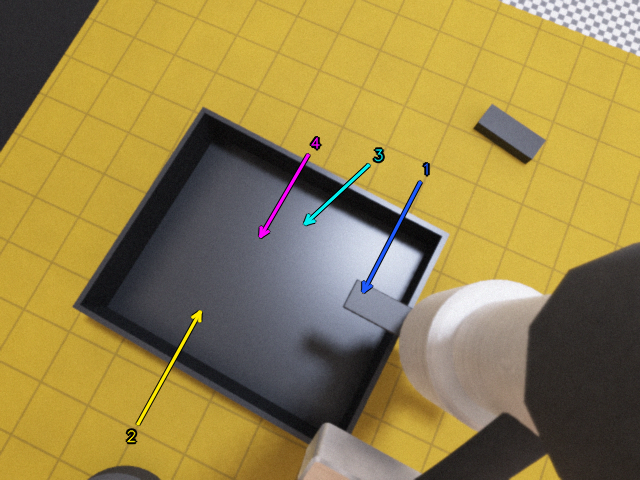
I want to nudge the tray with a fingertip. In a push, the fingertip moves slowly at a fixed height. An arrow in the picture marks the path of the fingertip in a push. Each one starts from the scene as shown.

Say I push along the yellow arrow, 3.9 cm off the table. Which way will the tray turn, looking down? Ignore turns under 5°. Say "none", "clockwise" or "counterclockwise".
clockwise

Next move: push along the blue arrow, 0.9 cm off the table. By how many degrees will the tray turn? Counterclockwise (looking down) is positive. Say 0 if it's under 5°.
-19
